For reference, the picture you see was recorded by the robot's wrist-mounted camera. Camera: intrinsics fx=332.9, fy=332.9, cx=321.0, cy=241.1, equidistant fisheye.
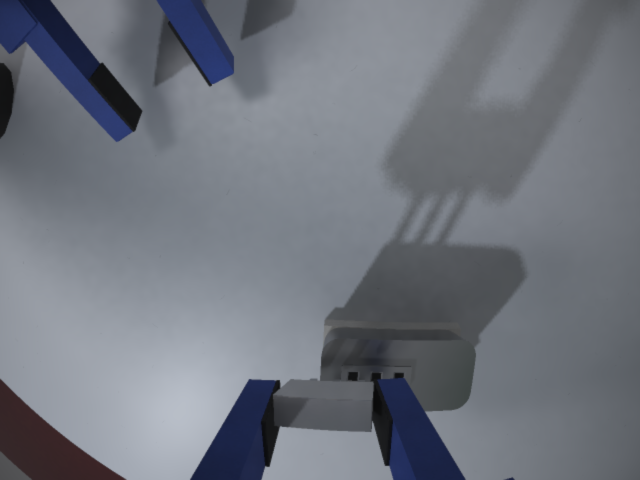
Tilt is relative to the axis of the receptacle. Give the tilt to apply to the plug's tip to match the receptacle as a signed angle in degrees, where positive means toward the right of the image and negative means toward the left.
-6°

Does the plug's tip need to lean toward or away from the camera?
It needs to lean toward the camera.

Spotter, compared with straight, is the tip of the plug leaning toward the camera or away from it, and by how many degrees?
Away from the camera, 7°

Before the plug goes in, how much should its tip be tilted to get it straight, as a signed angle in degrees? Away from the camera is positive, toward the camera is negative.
-7°

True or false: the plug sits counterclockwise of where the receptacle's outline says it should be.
True.

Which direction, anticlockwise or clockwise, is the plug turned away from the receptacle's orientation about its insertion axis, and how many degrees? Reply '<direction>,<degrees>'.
anticlockwise,3

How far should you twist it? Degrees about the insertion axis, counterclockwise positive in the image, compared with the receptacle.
-3

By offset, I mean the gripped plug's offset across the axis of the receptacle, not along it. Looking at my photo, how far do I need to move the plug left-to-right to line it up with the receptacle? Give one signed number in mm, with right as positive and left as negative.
+19.9 mm

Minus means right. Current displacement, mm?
19.9 mm
